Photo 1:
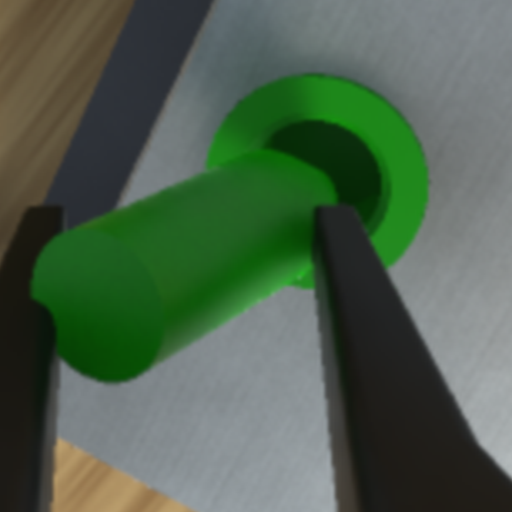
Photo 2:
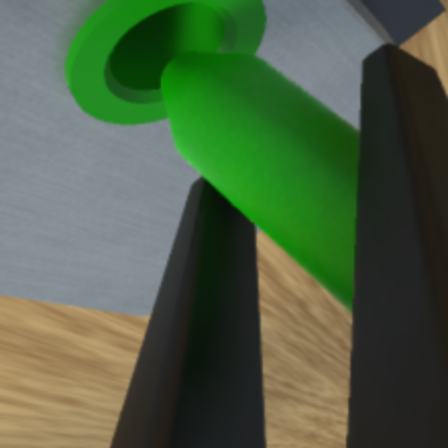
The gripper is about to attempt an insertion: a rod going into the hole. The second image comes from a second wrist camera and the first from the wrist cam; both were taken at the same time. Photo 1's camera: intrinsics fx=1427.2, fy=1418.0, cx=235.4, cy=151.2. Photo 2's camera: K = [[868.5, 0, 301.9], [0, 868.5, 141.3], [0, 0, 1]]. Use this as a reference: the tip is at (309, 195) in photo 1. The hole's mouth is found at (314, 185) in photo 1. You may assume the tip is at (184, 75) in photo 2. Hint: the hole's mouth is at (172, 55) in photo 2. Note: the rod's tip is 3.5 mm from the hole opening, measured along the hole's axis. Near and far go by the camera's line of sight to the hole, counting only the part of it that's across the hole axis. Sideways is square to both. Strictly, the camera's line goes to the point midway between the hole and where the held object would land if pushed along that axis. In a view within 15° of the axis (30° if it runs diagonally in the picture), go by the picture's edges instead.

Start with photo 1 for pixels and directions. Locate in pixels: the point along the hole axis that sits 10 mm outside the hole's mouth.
(300, 213)
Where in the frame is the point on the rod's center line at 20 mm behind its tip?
(216, 243)
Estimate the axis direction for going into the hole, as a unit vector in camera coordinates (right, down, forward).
[0.21, -0.28, 0.94]
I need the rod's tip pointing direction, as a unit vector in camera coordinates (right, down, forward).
[0.51, -0.22, 0.83]
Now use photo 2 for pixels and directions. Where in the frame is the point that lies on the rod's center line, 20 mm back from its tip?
(286, 160)
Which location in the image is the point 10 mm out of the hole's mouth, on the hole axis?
(206, 115)
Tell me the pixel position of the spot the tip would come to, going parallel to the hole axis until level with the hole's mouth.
(172, 55)
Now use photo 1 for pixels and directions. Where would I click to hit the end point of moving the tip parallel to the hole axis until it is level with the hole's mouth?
(314, 185)
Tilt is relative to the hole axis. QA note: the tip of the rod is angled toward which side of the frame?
Right
